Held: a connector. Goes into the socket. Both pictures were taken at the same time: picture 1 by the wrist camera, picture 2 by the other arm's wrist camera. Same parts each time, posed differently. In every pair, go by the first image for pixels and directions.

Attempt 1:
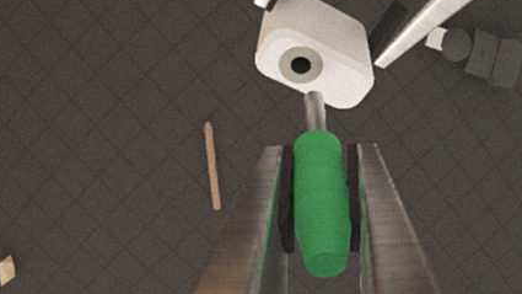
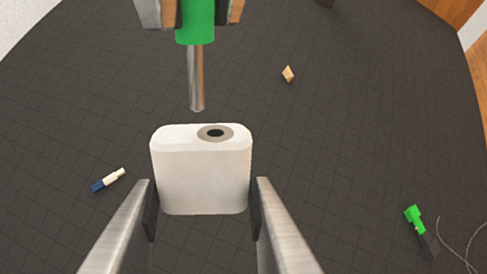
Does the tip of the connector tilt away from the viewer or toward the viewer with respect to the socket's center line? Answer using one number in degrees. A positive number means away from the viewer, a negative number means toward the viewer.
6

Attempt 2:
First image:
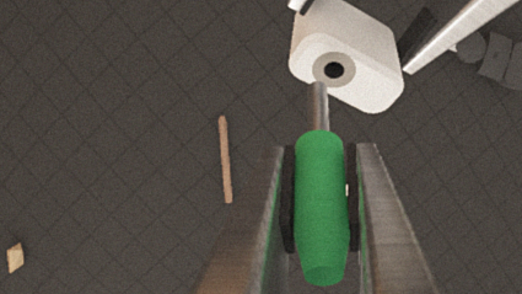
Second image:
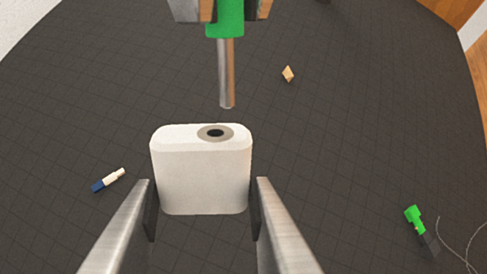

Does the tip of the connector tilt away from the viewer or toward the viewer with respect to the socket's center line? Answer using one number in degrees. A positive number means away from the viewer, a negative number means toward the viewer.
0

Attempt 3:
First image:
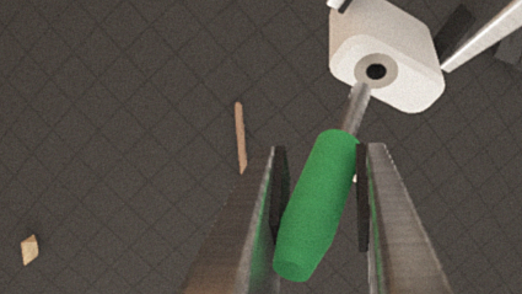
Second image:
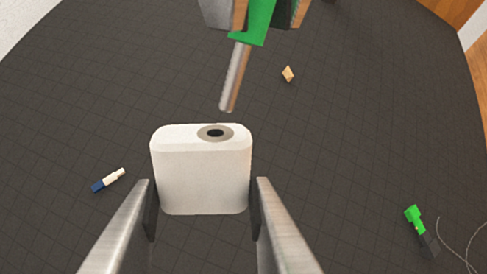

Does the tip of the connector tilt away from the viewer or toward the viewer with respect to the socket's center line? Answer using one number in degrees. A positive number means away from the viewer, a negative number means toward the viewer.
5

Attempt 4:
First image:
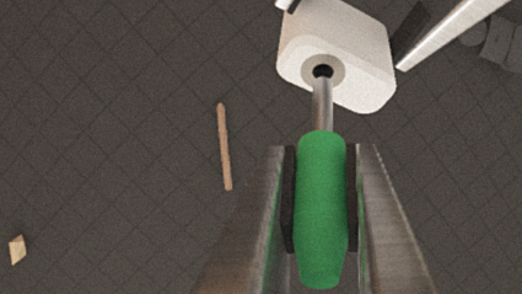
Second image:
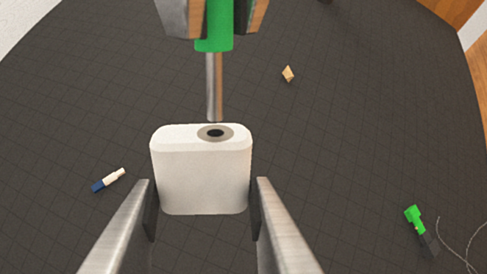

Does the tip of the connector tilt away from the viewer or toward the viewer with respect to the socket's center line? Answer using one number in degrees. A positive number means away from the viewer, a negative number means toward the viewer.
0

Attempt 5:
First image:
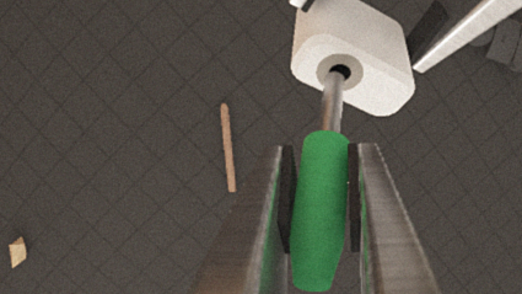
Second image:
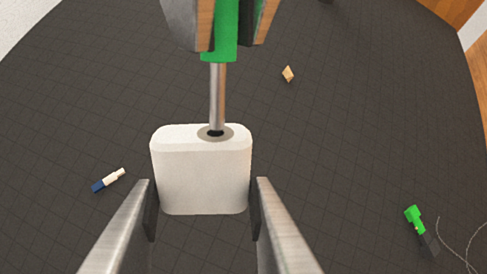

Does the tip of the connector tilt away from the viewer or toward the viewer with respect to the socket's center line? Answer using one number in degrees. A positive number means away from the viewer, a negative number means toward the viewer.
-4

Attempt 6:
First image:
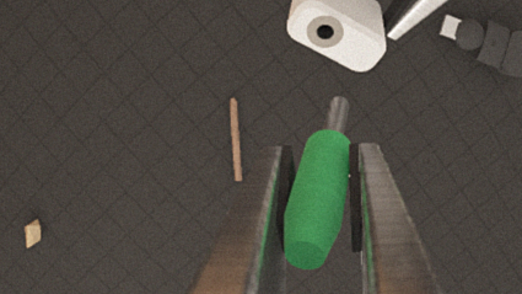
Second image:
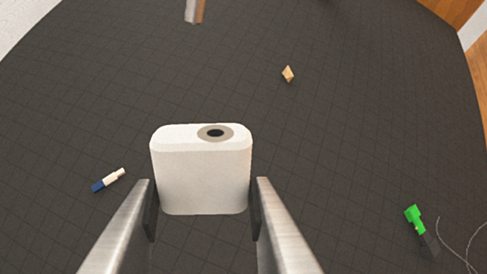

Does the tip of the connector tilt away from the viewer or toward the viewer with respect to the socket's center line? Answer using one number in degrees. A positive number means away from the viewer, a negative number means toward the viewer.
11
